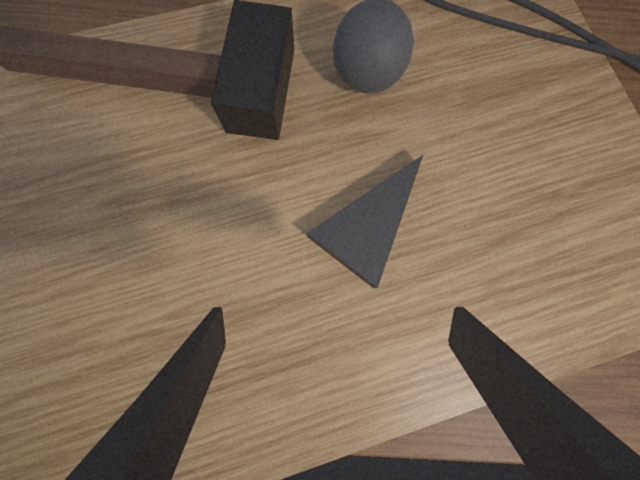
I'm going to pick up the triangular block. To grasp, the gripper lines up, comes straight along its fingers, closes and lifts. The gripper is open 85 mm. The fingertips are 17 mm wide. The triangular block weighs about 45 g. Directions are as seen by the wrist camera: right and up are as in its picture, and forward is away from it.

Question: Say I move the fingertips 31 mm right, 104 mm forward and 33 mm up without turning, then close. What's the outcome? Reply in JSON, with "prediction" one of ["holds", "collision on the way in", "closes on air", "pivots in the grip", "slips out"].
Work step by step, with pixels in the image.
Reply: Open fingertips: (314, 238) and (430, 239)
Their height above the table: 8 mm
Way in: a finger hits the triangular block at (314, 238).
Answer: {"prediction": "collision on the way in"}
